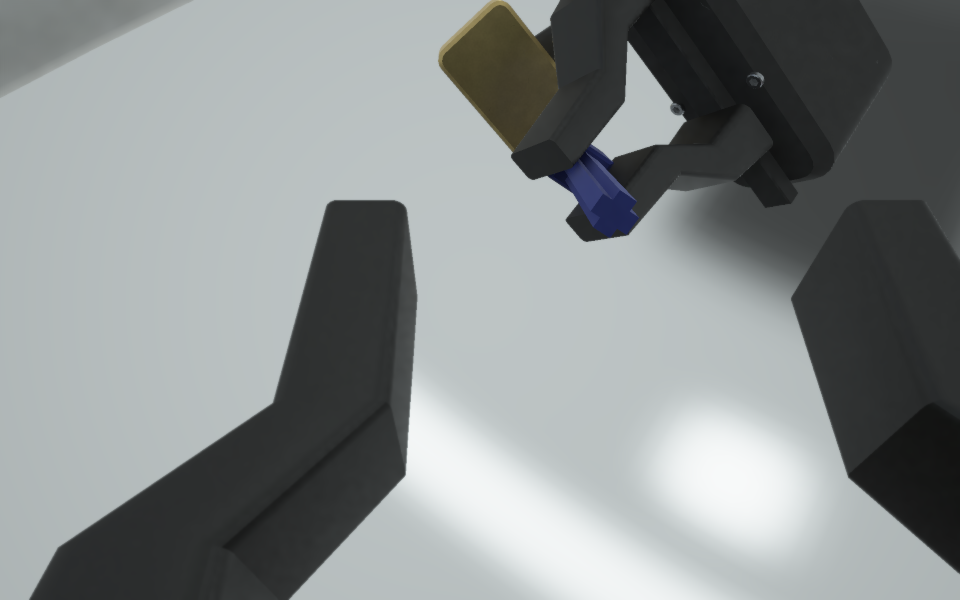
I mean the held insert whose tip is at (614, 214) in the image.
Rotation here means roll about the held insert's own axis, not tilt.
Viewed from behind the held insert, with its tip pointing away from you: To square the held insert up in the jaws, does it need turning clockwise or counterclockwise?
Counterclockwise
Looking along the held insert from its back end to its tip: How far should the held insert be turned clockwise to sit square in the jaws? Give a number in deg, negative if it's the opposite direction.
-16
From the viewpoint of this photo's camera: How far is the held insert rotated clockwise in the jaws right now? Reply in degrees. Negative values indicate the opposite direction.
-16
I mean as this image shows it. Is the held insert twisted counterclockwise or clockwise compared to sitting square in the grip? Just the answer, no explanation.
Counterclockwise
